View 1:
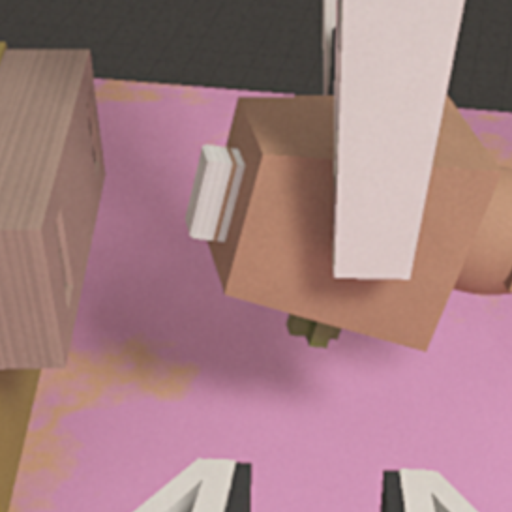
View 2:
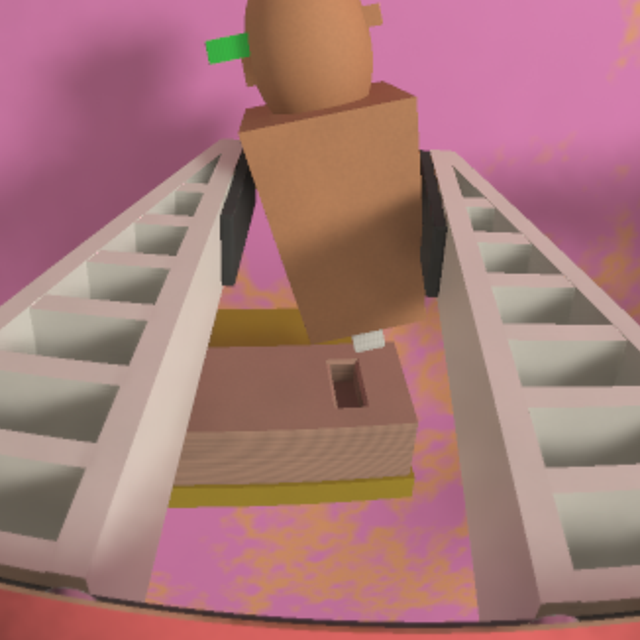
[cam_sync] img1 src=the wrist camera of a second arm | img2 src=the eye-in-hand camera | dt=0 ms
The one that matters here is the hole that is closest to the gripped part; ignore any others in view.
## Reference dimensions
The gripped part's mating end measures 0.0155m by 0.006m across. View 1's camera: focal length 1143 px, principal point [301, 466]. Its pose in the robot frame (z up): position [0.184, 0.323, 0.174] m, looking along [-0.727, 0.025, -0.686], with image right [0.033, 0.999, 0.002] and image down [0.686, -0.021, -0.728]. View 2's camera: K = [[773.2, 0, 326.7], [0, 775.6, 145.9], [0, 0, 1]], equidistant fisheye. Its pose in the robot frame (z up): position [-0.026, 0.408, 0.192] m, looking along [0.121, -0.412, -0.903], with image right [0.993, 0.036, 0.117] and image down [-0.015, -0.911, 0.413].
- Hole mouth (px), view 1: [64, 258]
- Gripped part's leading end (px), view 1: [196, 191]
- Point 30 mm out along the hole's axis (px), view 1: [224, 257]
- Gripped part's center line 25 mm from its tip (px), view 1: [325, 209]
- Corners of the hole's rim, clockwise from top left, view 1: [60, 213], [72, 284], [68, 303], [55, 231]
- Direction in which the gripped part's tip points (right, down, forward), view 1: [-0.93, -0.05, -0.35]
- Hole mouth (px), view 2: [346, 382]
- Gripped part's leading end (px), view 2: [366, 335]
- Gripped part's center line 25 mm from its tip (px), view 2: [343, 219]
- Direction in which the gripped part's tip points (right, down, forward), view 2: [0.19, 0.97, 0.16]
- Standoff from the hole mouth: 26 mm
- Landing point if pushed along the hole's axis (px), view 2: [357, 423]
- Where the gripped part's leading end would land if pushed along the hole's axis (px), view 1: [52, 192]
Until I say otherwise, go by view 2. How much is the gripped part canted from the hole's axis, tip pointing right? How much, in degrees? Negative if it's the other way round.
15
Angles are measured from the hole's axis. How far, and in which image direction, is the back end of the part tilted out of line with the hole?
15° to the left
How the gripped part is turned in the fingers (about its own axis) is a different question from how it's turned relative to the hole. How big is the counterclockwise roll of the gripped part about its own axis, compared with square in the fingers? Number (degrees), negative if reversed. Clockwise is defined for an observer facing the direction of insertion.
6
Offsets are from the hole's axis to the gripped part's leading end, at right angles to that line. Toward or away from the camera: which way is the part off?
Toward the camera
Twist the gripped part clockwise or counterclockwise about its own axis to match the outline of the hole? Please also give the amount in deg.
1° counterclockwise
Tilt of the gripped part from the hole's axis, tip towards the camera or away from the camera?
Towards
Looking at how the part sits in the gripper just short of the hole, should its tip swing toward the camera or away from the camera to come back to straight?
Its tip should swing 14° away from the camera.
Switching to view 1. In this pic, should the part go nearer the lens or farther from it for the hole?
Farther
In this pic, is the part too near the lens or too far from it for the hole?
Too near
